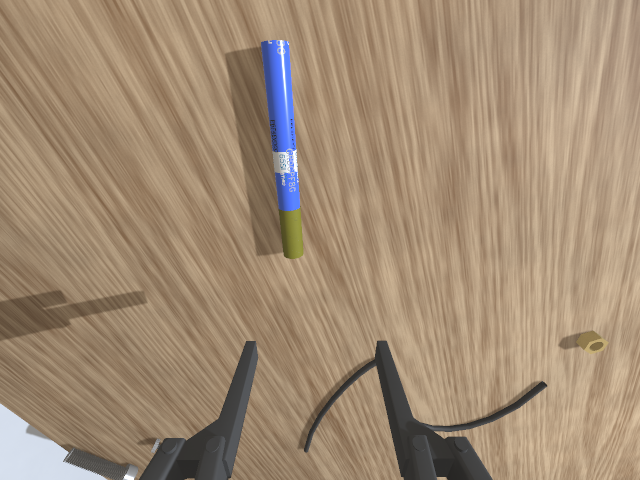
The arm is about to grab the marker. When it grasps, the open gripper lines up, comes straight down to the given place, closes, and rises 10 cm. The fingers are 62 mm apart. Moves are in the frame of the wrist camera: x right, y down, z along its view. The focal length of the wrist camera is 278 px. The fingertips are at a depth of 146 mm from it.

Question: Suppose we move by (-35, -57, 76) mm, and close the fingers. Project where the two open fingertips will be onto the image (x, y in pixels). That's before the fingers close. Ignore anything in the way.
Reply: (234, 239) and (312, 240)

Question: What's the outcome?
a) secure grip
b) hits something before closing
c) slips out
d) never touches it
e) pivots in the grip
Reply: a
